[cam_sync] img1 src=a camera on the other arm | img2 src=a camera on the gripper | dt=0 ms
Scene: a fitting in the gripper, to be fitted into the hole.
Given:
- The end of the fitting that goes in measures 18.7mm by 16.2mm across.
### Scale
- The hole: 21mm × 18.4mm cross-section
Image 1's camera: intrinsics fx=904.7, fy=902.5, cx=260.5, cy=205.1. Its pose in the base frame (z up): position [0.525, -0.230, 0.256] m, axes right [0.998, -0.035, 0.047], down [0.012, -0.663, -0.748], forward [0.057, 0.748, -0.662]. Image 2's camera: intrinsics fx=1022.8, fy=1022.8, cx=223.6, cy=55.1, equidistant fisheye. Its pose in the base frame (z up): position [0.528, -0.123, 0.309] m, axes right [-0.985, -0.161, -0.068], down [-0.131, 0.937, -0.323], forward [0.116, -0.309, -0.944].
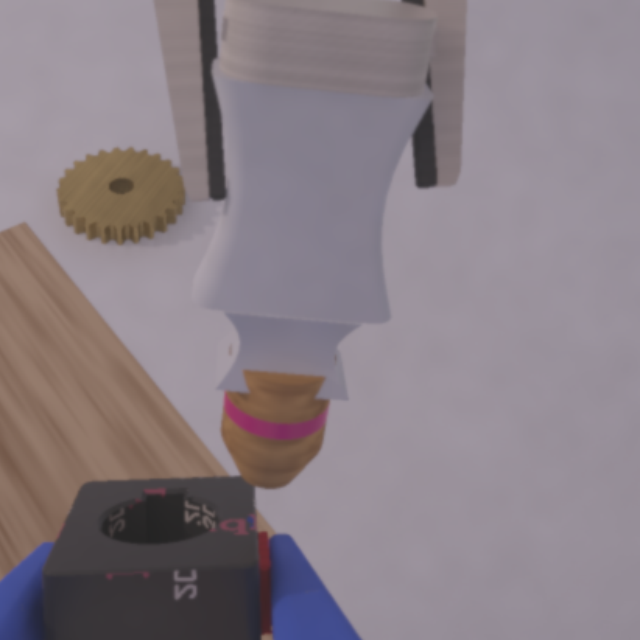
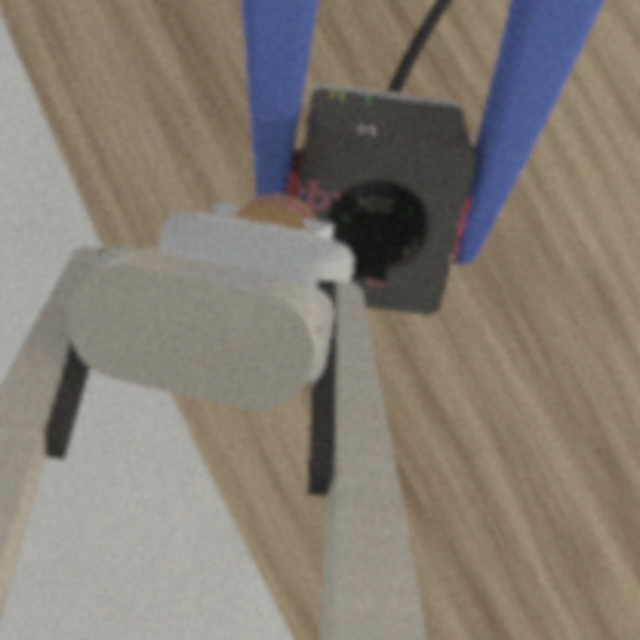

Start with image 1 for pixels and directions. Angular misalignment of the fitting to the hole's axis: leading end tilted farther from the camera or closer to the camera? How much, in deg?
Farther, 20 deg

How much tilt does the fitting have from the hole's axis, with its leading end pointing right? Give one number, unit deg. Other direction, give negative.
-6

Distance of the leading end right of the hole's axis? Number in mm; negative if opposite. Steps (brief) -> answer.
Leading end at (266, 469), hole at (160, 517)
Gap along the axis ≈ 7.0 mm
Pushed straight in, it lands at (268, 512)
Its miss has a component of 108.1 px right
Scale that way ≈ 6.29 px/mm
Offset = 108.1 / 6.29 = 17.2 mm
Answer: 17.2

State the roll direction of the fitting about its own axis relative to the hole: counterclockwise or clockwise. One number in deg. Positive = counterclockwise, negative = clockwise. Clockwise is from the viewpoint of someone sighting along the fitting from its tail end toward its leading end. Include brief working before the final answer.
Across its leading end, its midline runs from (238, 467) to (295, 472)
Matched to the hole, that would run from (238, 467) to (295, 472)
So it's rolled about 0°
Answer: 0
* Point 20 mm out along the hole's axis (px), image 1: (155, 393)
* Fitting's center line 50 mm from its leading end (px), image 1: (307, 180)
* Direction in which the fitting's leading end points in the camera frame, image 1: [-0.11, 0.91, 0.39]
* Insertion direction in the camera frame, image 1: [0.03, 1.00, 0.06]
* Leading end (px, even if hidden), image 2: (281, 235)
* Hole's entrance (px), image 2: (377, 227)
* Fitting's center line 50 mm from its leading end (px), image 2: (230, 292)
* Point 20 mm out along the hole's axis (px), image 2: (379, 285)
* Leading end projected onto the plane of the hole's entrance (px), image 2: (284, 216)
